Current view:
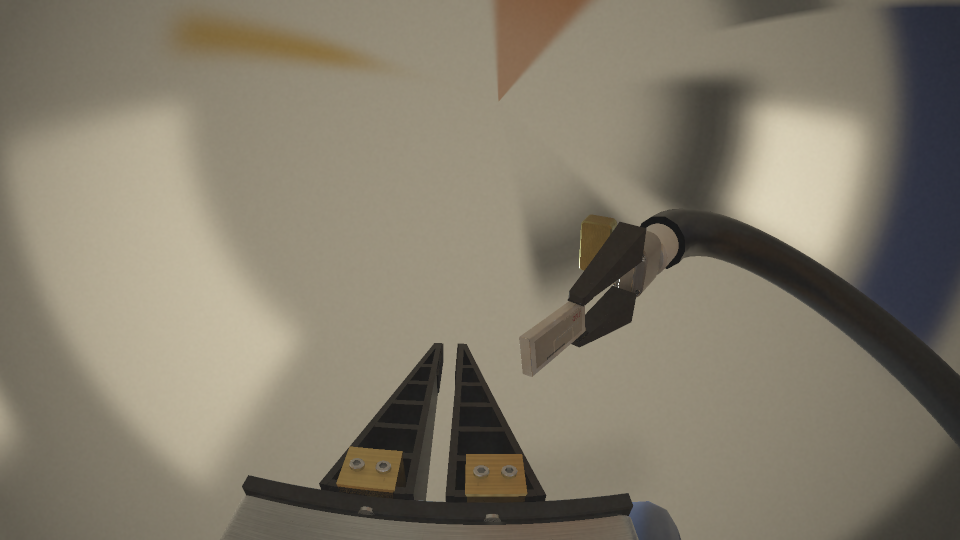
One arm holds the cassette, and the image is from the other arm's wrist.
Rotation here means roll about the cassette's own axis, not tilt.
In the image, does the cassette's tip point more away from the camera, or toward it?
Toward
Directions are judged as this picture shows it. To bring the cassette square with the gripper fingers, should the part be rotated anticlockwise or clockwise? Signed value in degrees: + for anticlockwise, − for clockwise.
-9.0
